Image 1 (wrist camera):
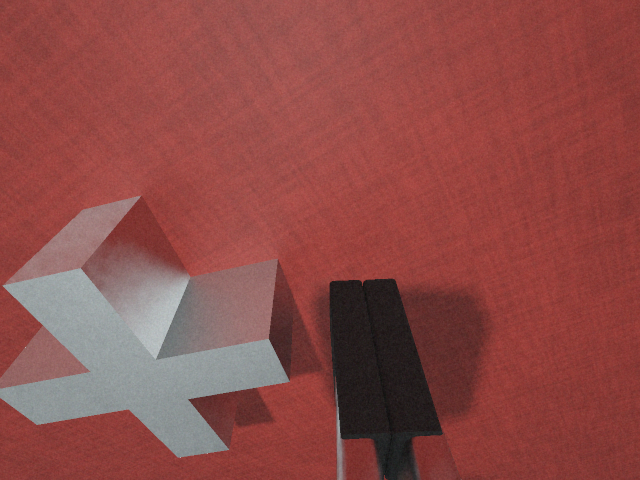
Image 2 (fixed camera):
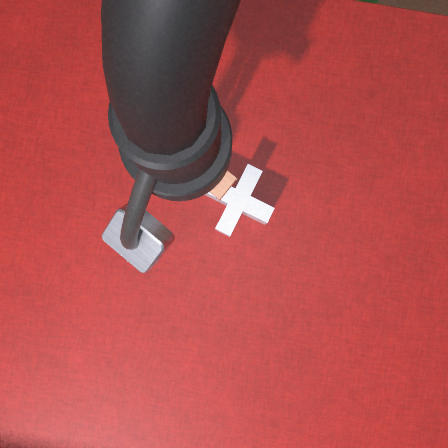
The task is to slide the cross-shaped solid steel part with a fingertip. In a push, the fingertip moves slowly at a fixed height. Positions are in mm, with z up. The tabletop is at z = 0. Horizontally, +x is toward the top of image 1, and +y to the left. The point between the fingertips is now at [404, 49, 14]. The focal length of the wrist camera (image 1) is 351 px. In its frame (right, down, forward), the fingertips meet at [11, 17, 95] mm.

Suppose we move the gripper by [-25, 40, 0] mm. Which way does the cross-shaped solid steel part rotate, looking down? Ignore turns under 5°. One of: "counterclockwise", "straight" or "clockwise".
clockwise

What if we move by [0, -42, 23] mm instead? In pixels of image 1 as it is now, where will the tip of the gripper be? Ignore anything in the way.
[564, 374]

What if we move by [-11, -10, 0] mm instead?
[393, 329]

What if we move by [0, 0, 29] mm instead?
[378, 405]

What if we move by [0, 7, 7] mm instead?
[337, 322]
